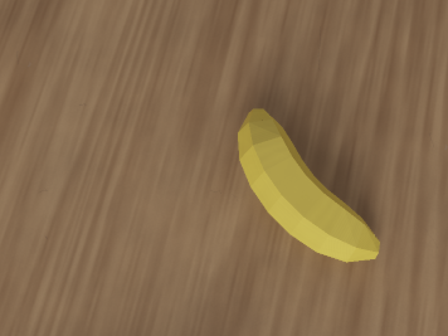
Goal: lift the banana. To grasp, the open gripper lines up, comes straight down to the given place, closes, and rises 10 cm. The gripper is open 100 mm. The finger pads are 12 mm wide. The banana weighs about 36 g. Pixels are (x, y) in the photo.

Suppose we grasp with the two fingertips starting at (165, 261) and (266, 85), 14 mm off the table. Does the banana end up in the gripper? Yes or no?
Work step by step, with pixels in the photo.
Way in: clear.
The fingers overlap it by 7 mm from their tips.
They meet a corner or a slope.
That's too steep for friction to hold.
Answer: No
